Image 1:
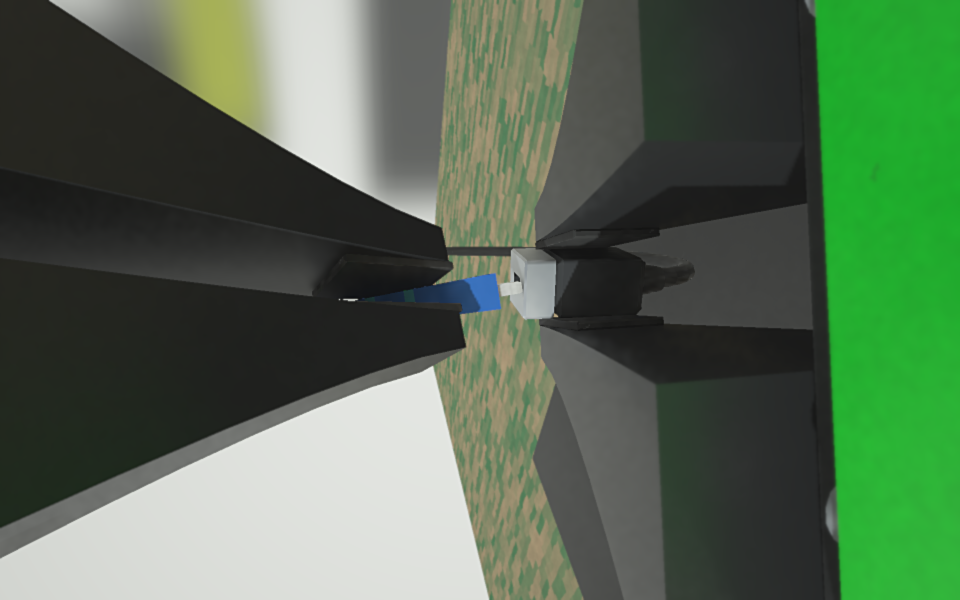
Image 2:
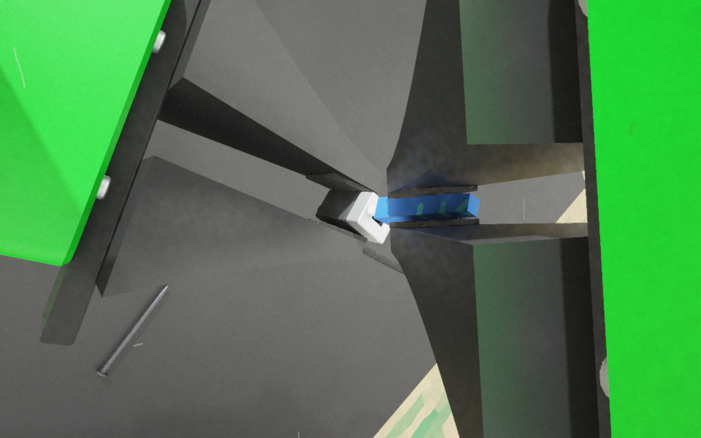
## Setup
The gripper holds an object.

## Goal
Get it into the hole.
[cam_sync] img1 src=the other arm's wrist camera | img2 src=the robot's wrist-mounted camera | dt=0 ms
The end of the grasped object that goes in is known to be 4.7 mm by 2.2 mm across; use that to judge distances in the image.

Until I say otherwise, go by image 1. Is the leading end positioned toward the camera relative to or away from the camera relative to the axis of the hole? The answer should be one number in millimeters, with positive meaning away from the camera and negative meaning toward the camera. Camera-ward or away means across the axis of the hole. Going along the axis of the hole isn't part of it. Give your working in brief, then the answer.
Image 1: leading end at (519, 286), hole at (516, 282)
Image 2: leading end at (372, 212), hole at (378, 218)
Let g be the gap along the axis, d the offset away from image 1's camera, and s the offset downward in image 1
s ≈ 0.9 mm
In image 1 it looks -0.5 mm out along the axis: 0.98 g + 0.2 d = -0.5
In image 2 it looks -2.3 mm out along the axis: 0.71 g + 0.68 d + 0.16 s = -2.3
Solving: g = 0.3 mm, d = -3.9 mm
So: -3.9
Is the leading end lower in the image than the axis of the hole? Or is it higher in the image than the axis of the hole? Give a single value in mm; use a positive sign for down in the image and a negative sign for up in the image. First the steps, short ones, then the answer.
Leading end at (519, 286), hole at (516, 282)
Gap along the axis ≈ 0.3 mm
Pushed straight in, it lands at (521, 286)
Its miss has a component of 4.6 px down in the image
Scale that way ≈ 5.1 px/mm
Offset = 4.6 / 5.1 = 0.9 mm
So: 0.9
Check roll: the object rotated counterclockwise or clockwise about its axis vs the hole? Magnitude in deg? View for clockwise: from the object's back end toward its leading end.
counterclockwise, 13 degrees
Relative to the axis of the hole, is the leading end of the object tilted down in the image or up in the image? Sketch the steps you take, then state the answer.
Leading end at (519, 286)
10 mm back along its center line: (468, 295)
If it were straight, that would be at (467, 288)
The difference has a component of 7.0 px down in the image
At about 5.27 px/mm, that's 7.0 / 5.27 = 1.3 mm
Its back end leans asin(1.3 / 10) = 7° that way, so its leading end points up in the image
So: up
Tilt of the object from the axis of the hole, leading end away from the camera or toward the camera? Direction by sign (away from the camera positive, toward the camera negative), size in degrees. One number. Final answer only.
1
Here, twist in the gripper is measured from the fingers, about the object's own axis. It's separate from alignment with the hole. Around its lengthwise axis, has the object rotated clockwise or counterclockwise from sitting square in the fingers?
clockwise
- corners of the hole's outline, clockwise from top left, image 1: (514, 272), (519, 278), (519, 292), (513, 286)
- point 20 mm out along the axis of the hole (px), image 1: (416, 284)
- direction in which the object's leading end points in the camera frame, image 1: [0.98, -0.16, 0.14]
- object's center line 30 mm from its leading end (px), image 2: (454, 206)
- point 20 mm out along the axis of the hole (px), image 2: (428, 225)
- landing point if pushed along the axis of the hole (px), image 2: (371, 212)
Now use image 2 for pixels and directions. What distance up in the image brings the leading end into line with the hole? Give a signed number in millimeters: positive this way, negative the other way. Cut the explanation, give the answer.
-1.8
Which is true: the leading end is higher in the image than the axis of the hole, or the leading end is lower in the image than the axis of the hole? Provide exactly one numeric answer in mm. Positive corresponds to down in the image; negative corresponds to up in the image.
-1.8
